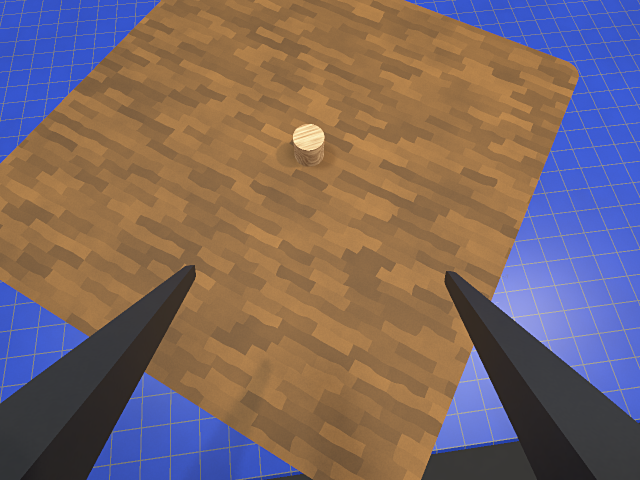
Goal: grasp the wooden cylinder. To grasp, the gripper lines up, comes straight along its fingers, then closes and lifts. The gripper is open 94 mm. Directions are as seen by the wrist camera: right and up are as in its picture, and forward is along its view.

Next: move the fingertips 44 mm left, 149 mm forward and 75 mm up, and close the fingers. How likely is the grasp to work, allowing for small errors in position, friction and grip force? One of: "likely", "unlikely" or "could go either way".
unlikely

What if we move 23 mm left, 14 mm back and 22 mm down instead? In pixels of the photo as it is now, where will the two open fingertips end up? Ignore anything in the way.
(115, 337) and (392, 344)

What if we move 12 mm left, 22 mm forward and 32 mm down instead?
(184, 339) and (401, 344)
